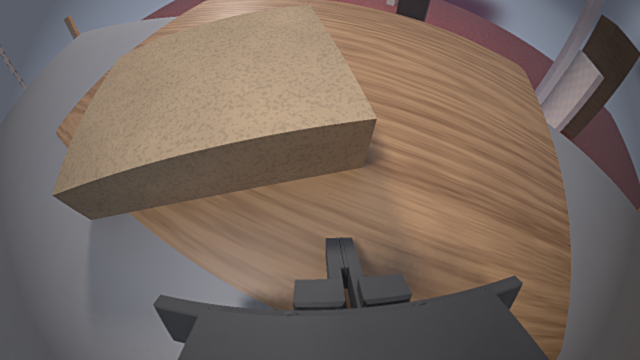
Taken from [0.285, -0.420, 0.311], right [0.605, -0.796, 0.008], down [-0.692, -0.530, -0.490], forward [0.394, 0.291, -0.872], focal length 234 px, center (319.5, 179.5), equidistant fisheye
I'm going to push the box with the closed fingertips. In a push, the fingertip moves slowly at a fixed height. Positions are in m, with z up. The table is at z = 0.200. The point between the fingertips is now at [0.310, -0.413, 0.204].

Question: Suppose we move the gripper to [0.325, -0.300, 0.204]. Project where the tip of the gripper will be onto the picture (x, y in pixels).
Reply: [213, 122]

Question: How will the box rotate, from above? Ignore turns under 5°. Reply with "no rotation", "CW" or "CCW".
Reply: no rotation
